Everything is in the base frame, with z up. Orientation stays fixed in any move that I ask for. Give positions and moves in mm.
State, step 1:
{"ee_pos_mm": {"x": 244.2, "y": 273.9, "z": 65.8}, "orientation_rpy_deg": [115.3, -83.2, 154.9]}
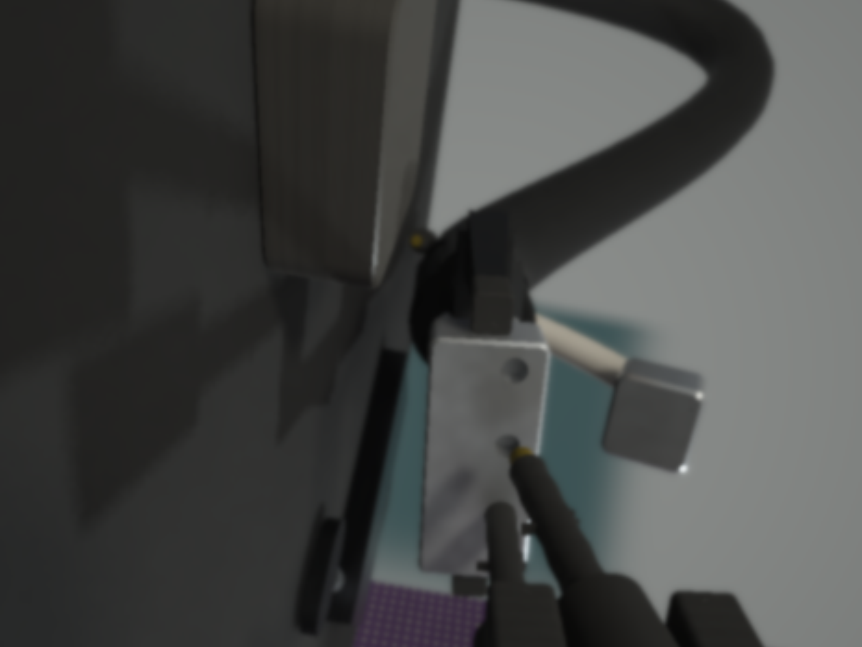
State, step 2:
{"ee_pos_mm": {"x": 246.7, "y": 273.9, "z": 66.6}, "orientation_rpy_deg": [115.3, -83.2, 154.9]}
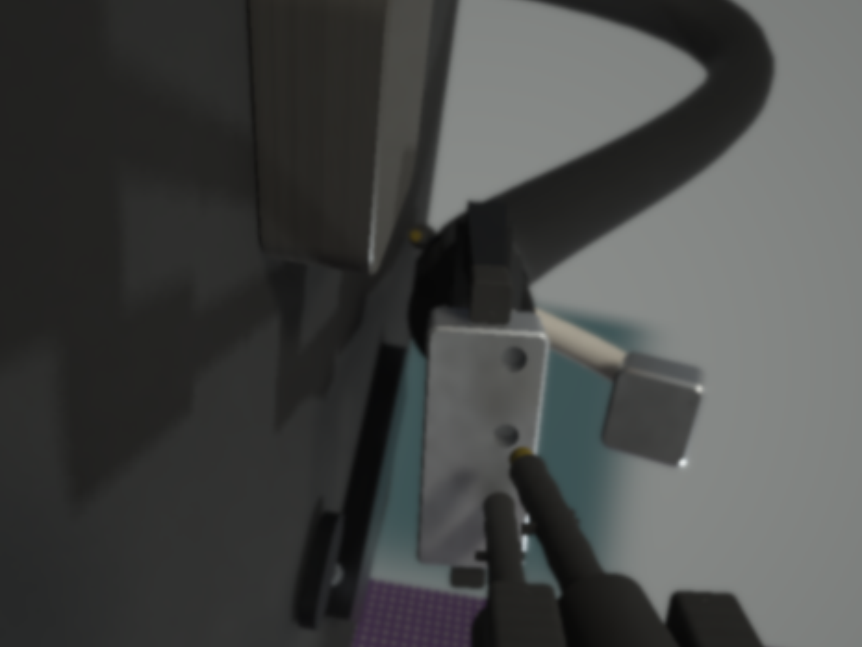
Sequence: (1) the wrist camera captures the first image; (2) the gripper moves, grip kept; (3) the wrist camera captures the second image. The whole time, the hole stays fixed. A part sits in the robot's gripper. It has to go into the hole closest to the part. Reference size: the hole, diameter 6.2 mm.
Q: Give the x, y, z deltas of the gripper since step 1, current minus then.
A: {"x": 2.5, "y": 0.0, "z": 0.8}
